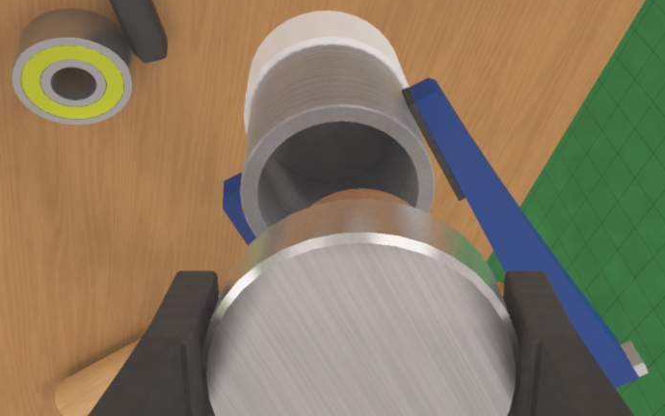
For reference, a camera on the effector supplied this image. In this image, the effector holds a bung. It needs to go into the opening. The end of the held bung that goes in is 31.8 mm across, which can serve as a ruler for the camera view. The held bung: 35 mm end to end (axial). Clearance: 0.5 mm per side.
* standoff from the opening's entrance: 14 mm
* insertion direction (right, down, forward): [-0.09, -0.44, 0.89]
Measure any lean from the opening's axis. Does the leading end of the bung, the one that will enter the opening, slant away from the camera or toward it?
away
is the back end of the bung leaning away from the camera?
no
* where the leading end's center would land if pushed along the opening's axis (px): [354, 216]
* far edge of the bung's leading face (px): [368, 324]
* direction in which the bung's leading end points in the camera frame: [0.00, -0.30, 0.96]
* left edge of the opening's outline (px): [258, 205]
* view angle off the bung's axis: 29°
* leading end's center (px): [361, 259]
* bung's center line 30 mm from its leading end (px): [361, 360]
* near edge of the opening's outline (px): [328, 122]
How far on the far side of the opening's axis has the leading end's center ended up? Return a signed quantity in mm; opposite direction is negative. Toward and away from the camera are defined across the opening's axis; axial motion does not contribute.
6
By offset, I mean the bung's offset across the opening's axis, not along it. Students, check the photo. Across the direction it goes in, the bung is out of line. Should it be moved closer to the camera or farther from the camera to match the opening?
Closer
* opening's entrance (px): [339, 194]
